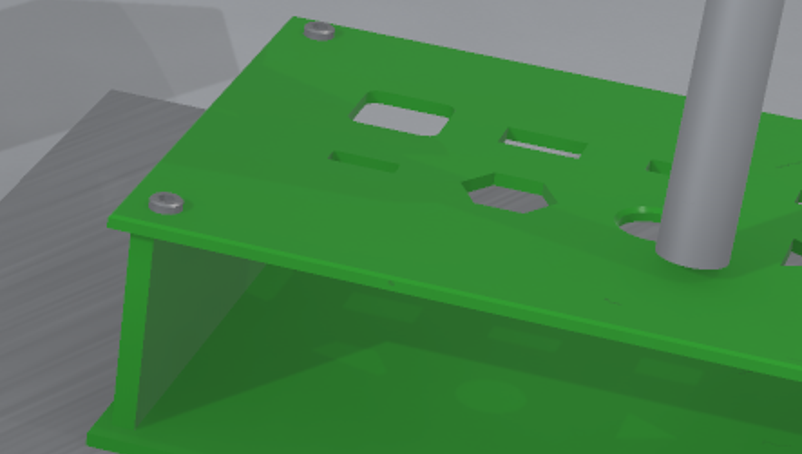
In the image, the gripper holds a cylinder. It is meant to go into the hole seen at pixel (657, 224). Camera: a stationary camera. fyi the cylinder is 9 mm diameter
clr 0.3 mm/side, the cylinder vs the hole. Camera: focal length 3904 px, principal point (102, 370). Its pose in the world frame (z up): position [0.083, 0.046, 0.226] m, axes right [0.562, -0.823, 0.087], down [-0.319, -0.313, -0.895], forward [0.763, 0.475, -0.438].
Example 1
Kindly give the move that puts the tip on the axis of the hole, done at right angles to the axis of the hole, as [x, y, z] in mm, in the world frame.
[9.6, 9.3, 0.0]
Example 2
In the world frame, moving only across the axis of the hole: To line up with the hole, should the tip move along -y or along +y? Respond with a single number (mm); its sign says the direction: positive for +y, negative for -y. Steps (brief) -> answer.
Move right ≈ -4.8 mm, along [0.39, -0.92, 0.00]
Move to the far side ≈ 12.5 mm, along [0.92, 0.39, 0.00]
y: -4.8 × -0.92 + 12.5 × 0.39 = 9.3 mm
Answer: 9.3
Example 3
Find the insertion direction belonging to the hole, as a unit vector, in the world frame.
[0.00, 0.00, -1.00]
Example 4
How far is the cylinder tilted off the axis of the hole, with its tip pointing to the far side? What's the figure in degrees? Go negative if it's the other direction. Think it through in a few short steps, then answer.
If it were straight, the cylinder would be seen about 67° from end-on
It's seen about 71° from end-on
Its top leans 71 - 67 = 4° to the far side, so its tip points to the near side
Answer: -4
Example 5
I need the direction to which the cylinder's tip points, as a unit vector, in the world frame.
[-0.08, 0.01, -1.00]
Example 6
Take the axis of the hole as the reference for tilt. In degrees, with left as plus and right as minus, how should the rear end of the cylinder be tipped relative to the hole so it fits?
+2°
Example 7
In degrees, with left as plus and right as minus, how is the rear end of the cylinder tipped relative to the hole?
-2°
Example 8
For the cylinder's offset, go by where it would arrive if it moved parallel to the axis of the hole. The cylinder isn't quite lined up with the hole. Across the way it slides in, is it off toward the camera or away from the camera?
toward
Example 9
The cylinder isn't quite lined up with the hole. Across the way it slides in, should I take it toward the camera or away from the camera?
away
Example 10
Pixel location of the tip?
(692, 255)
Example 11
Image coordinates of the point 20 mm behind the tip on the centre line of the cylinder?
(724, 98)
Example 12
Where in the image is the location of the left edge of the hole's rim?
(618, 218)
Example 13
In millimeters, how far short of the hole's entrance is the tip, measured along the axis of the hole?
1.9 mm
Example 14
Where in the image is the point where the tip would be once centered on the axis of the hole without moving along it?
(659, 209)
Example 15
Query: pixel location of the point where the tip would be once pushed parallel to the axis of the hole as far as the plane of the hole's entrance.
(689, 270)
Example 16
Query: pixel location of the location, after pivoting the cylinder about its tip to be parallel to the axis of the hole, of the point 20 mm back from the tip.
(718, 101)
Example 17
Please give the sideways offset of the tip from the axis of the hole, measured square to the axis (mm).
13.3
